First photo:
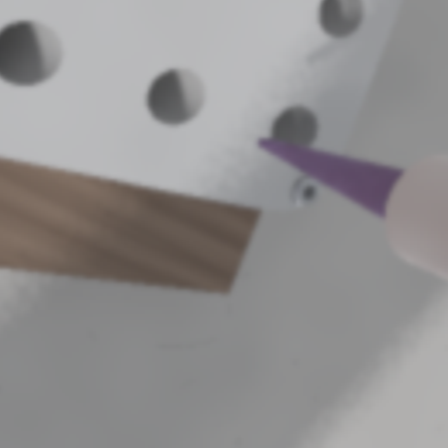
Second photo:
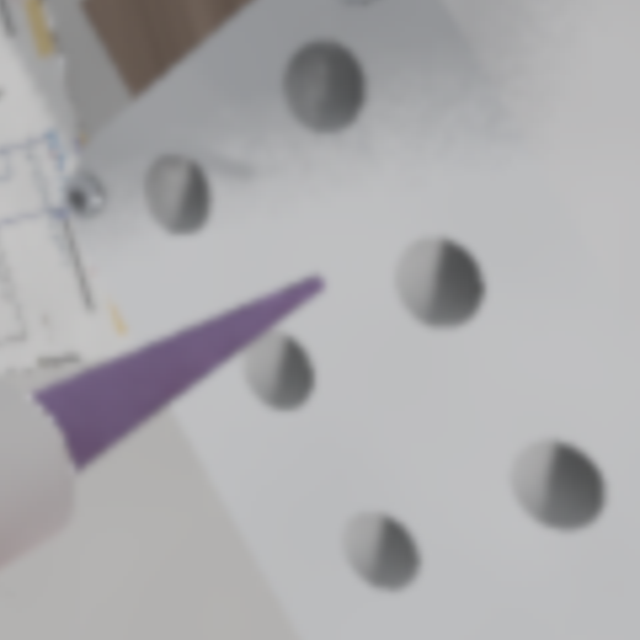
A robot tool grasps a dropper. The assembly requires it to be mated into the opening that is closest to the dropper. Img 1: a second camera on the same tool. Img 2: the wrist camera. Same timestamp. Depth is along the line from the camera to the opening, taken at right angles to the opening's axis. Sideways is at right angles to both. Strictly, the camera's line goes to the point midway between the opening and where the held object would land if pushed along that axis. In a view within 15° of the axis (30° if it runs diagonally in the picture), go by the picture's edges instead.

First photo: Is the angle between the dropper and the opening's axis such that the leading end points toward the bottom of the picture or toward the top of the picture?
Down
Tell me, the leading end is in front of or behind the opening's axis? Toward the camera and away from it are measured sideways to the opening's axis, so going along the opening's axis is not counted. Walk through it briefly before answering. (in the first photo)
The first photo: leading end at x=262, y=142, opening at x=176, y=97
The second photo: leading end at x=317, y=283, opening at x=438, y=283
Let g be the gap along the axis, d the offset away from the first photo's camera, and s the offset downward in the first photo
s ≈ 0.6 mm
In the first photo it looks 14.3 mm out along the axis: 0.54 g + 0.84 d = 14.3
In the second photo it looks 9.6 mm out along the axis: 0.59 g - 0.11 d - 0.8 s = 9.6
Solving: g = 18.1 mm, d = 5.4 mm
Answer: Behind
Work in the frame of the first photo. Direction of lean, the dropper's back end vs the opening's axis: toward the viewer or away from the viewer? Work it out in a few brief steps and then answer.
If it were straight, the dropper would be seen about 37° from end-on
It's seen about 34° from end-on
Its back end leans 37 - 34 = 3° toward the viewer, so its leading end points away from the viewer
Answer: Toward
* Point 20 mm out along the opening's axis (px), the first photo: x=244, y=130
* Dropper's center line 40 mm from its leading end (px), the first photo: x=417, y=203
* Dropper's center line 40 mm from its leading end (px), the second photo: x=34, y=444
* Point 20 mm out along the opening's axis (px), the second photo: x=320, y=342
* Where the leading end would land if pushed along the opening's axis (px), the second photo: x=423, y=233
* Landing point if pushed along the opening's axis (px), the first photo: x=202, y=112
